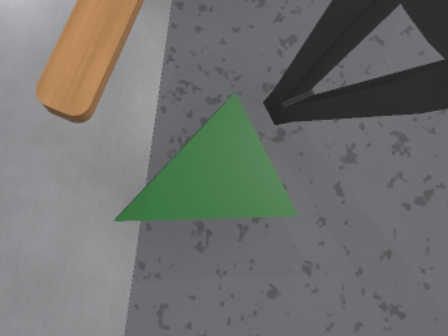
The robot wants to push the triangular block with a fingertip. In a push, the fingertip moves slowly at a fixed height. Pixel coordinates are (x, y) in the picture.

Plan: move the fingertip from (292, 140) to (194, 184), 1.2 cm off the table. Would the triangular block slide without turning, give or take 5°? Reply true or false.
true
